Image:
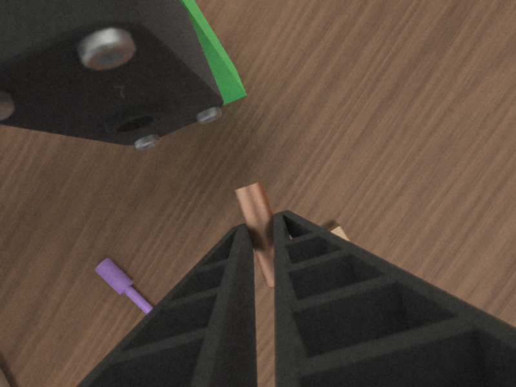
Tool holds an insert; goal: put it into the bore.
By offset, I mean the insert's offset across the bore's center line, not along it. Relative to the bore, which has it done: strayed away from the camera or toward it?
away

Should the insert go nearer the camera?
Yes

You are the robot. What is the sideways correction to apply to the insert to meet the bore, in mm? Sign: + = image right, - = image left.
-18.8 mm

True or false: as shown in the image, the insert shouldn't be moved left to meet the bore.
False

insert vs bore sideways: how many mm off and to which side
18.8 mm, right

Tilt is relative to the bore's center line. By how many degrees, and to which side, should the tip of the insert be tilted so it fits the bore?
4° to the left

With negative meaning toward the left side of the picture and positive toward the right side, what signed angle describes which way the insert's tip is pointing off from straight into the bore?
+4°
